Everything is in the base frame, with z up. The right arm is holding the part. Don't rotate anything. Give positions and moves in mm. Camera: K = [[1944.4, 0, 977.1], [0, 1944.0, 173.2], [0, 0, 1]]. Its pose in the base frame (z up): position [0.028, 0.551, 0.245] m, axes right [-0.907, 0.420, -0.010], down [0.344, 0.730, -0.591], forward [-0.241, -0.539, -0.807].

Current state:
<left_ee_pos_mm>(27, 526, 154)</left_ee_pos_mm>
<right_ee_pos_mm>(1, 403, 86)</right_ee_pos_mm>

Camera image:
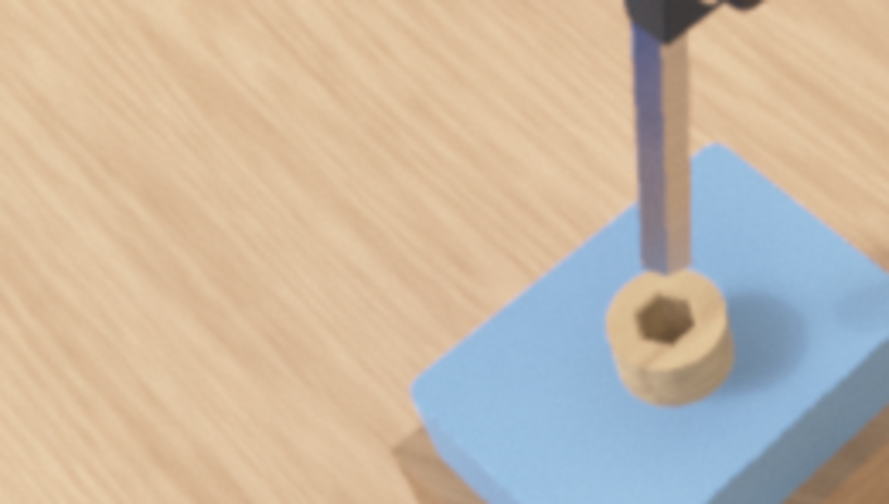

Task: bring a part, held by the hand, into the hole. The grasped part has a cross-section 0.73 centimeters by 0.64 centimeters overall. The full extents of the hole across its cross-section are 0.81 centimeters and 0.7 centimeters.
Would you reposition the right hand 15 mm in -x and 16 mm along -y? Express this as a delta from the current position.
(-15, -16, 0)

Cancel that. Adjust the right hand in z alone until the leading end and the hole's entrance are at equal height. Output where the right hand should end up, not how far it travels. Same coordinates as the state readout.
(1, 403, 74)
